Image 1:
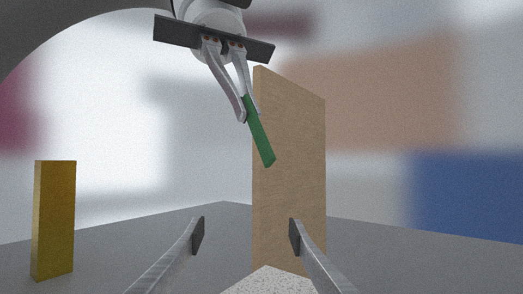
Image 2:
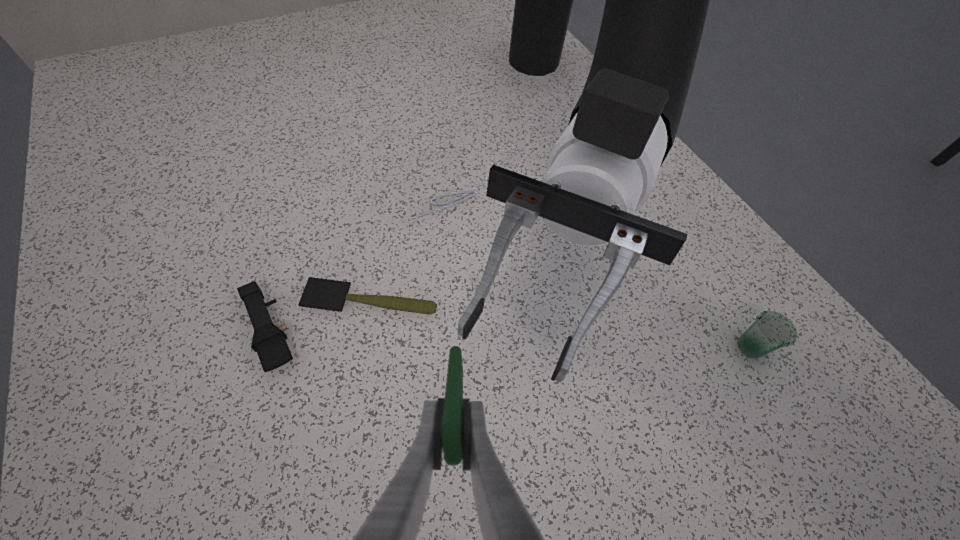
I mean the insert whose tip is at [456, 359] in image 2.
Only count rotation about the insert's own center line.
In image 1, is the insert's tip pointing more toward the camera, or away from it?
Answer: Toward

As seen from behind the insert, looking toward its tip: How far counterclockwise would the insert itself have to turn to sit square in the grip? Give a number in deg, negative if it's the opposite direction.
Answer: -7
